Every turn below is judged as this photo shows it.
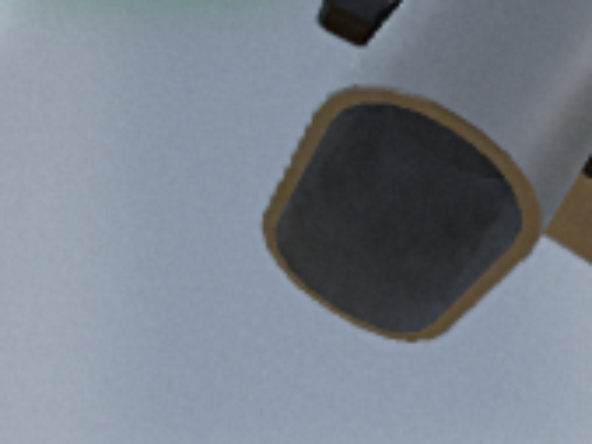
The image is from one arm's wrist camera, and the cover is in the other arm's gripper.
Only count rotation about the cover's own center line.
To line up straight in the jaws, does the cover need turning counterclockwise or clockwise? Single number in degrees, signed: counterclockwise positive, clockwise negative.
8

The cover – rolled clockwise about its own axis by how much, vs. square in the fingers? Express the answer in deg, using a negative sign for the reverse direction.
8
